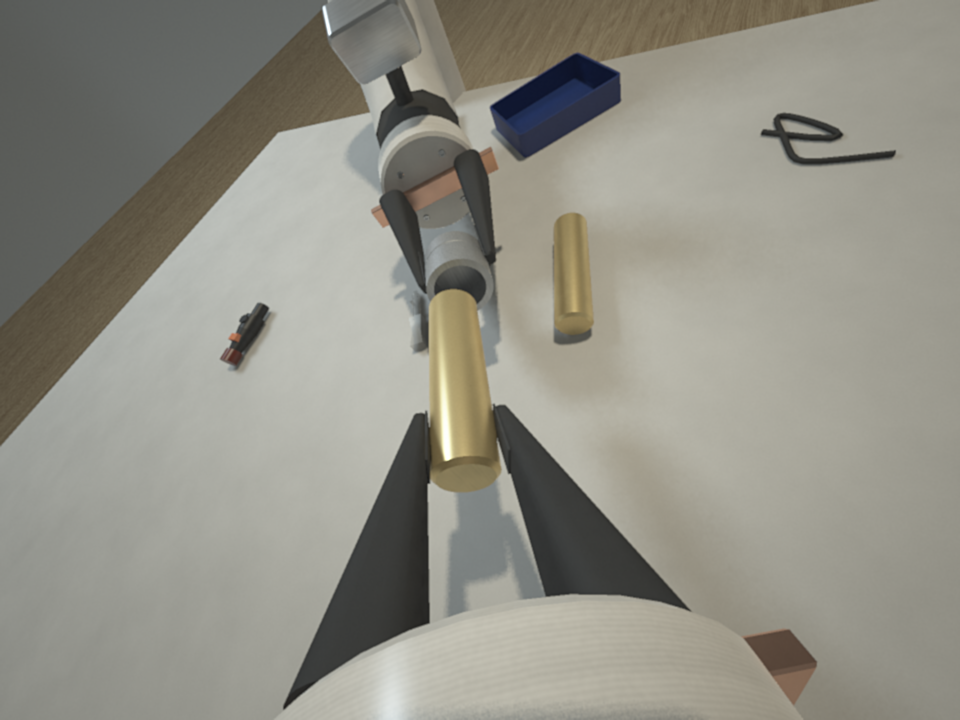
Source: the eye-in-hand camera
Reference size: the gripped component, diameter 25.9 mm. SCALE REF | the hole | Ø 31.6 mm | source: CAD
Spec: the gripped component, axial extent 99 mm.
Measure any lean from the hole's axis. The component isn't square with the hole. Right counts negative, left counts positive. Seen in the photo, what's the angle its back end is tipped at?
2°

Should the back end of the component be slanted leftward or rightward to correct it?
It should be slanted rightward.

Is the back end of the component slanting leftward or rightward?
It slants leftward.

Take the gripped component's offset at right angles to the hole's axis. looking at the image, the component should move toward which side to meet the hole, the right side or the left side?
the right side

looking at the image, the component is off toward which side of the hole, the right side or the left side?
the left side

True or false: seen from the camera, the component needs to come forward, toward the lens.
False

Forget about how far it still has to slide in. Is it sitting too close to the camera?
Yes

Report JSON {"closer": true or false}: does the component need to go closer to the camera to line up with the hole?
{"closer": false}
